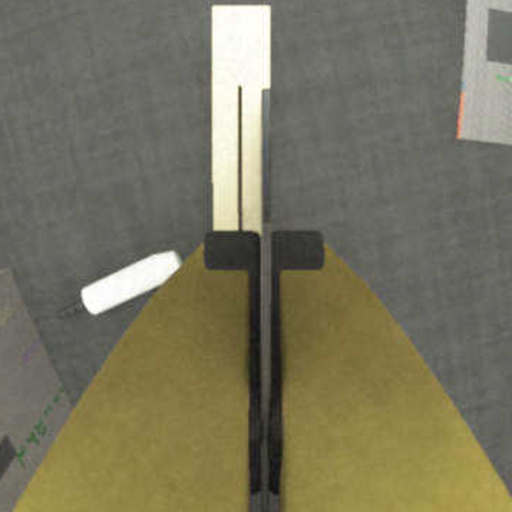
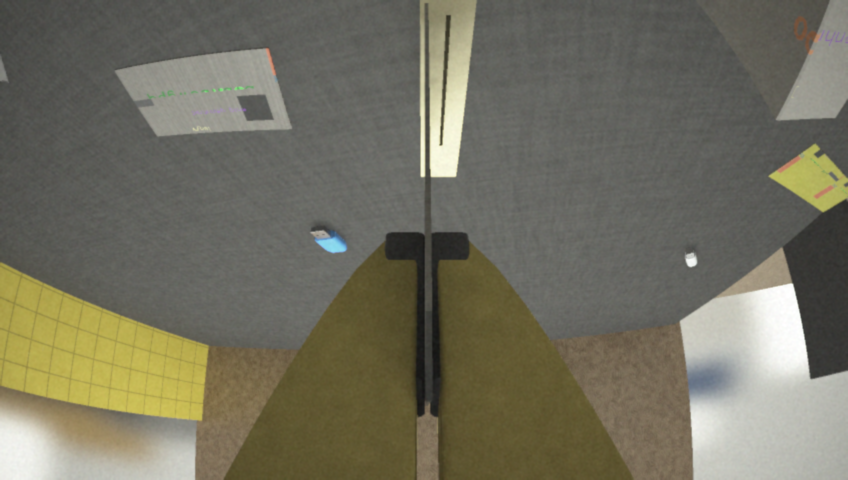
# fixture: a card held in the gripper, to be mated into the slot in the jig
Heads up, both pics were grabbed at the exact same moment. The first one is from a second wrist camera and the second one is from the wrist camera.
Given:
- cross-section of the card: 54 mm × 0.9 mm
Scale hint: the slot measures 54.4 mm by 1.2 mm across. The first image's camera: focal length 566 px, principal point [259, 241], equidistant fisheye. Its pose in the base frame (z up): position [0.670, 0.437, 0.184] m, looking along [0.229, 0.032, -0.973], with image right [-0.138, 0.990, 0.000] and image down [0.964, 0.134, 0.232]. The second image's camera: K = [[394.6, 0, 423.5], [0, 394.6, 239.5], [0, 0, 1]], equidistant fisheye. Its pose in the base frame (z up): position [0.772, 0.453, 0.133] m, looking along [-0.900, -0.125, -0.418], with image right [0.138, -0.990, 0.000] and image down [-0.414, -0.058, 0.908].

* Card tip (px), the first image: [262, 211]
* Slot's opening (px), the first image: [240, 195]
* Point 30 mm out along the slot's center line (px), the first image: [234, 218]
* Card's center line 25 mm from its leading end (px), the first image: [262, 233]
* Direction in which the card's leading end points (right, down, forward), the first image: [0.00, -0.23, 0.97]
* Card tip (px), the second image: [426, 81]
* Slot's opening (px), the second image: [444, 90]
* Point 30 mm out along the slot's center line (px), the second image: [447, 171]
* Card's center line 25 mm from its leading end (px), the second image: [426, 147]
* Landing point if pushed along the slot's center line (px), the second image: [426, 80]
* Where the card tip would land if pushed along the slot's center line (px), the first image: [262, 211]
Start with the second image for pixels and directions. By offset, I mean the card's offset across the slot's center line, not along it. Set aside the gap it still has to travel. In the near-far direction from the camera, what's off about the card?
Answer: It's too near the camera.
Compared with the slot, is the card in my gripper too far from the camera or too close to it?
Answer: It's too close to the camera.
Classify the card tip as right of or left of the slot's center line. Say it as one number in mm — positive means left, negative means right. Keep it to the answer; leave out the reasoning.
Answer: 5.2
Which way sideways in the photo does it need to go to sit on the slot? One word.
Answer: right
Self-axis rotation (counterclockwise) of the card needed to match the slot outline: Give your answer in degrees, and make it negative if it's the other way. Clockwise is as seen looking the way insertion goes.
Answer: -0.1
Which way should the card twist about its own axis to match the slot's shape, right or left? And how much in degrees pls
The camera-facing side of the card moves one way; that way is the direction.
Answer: Right, 0.1°
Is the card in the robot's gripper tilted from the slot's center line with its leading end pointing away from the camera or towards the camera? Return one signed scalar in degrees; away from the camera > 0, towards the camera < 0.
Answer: 0.0
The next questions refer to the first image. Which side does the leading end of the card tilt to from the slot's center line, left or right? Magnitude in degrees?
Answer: 0.0°
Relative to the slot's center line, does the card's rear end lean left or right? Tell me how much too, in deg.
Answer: 0.0°
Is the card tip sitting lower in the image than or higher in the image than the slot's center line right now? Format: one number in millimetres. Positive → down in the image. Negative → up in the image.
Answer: 4.0
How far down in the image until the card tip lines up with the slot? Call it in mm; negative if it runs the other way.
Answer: -4.0
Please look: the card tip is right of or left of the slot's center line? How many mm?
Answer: Right, 5.4 mm
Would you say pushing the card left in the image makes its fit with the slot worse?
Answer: No
